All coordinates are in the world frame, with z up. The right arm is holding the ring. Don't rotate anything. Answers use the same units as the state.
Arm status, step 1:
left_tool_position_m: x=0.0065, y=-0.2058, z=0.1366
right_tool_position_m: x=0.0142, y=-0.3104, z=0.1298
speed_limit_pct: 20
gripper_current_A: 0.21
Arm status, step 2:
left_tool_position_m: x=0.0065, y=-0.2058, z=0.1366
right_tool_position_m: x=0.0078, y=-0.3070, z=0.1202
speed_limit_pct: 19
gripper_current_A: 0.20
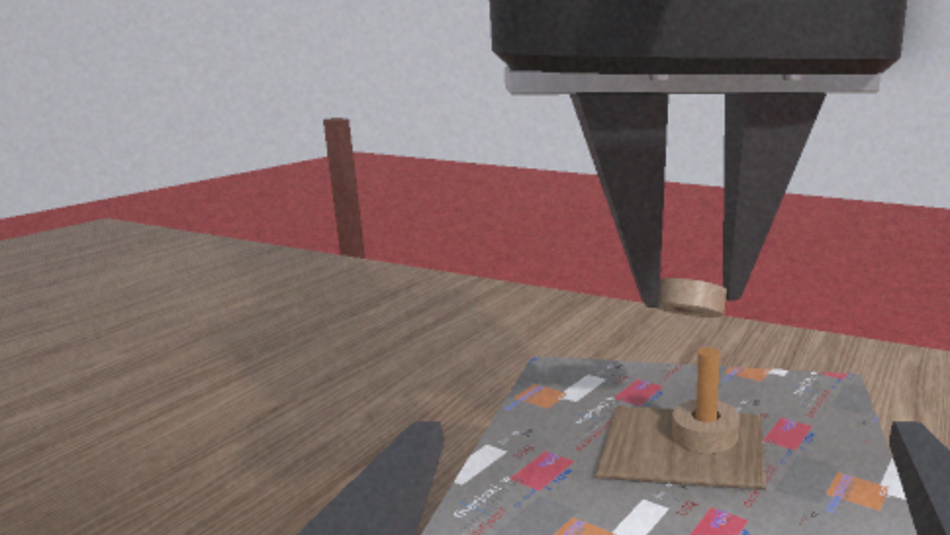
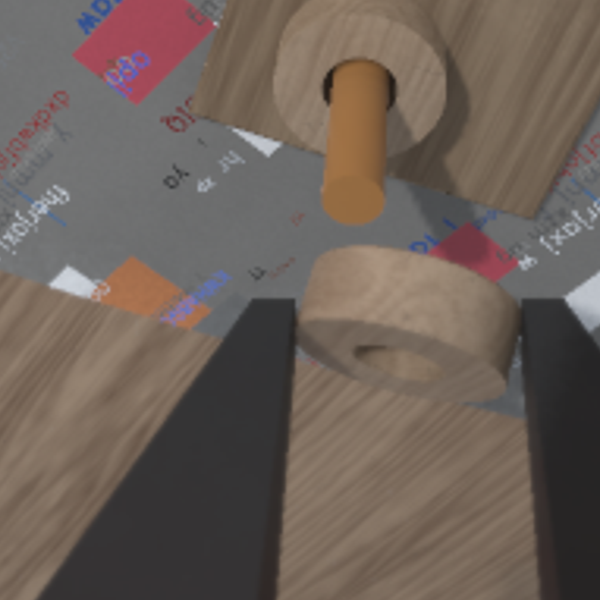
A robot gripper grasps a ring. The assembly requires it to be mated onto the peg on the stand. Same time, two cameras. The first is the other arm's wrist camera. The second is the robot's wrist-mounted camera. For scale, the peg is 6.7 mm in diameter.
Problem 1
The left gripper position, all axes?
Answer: x=0.0065, y=-0.2058, z=0.1366
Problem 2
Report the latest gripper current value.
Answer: 0.20 A
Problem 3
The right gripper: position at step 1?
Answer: x=0.0142, y=-0.3104, z=0.1298
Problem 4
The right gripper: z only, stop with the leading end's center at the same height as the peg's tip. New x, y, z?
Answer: x=0.0078, y=-0.3070, z=0.1063
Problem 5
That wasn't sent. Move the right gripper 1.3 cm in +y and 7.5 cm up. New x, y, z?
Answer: x=0.0078, y=-0.2940, z=0.1952
